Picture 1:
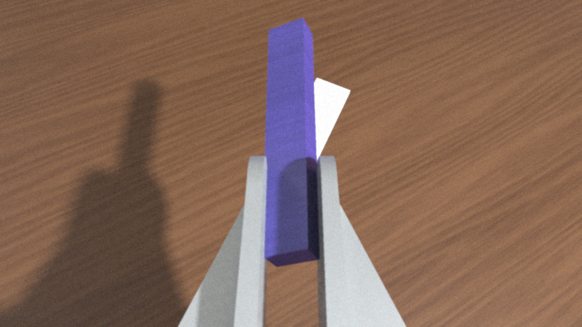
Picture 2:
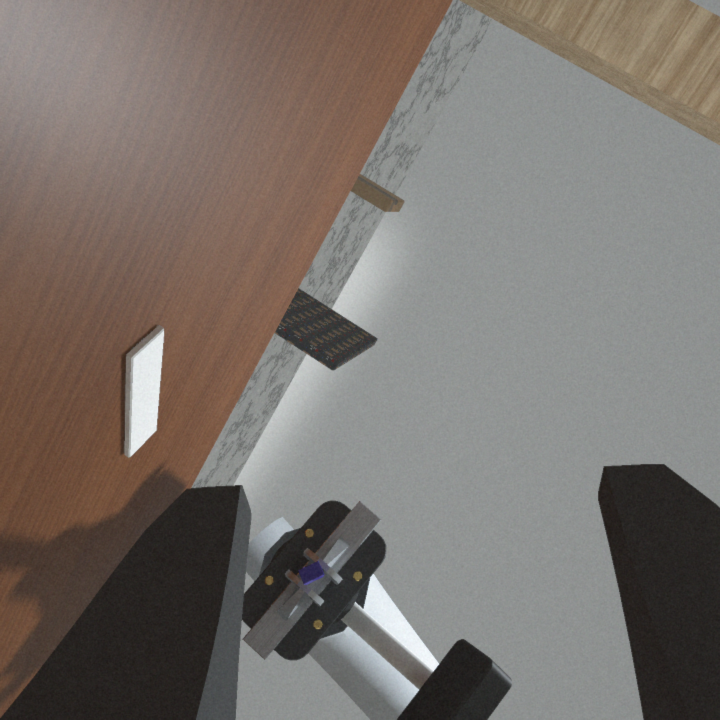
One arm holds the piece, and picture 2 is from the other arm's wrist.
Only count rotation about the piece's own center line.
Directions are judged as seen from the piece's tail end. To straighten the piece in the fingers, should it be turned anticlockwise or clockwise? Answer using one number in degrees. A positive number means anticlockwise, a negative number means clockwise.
-24.6
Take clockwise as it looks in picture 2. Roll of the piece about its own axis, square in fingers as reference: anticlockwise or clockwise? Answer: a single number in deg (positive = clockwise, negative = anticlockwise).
24.6
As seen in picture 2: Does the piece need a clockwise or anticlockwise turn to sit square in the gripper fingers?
anticlockwise
